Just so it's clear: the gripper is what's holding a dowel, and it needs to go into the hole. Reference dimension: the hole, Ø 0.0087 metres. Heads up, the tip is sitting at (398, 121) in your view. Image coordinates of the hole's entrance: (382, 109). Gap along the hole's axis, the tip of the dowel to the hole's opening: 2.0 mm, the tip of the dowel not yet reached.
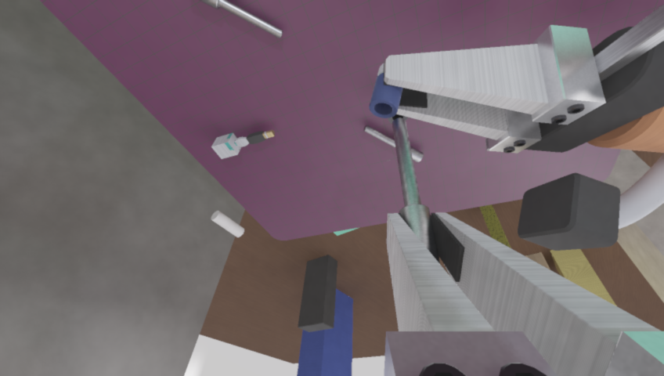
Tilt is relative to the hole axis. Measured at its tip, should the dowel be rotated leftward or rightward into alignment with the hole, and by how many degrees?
Rightward, 16°

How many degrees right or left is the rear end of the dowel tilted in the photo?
16° right.

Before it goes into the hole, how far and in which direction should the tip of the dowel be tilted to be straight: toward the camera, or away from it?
10° toward the camera

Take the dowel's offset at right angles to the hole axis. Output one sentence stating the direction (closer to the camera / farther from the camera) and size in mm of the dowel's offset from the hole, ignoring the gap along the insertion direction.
The dowel is 4 mm farther from the camera.

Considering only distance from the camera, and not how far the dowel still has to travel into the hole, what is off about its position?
It is too far from the camera

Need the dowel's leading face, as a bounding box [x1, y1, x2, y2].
[393, 118, 404, 125]

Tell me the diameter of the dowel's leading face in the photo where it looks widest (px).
11 px

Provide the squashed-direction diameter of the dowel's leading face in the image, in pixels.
7 px

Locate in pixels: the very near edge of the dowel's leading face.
(399, 118)

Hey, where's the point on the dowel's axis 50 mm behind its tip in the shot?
(415, 218)

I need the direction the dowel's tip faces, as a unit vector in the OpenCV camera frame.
[0.00, -0.86, 0.51]

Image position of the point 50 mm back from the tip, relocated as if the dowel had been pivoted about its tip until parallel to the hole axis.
(376, 221)

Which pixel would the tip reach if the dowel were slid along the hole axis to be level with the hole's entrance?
(399, 118)
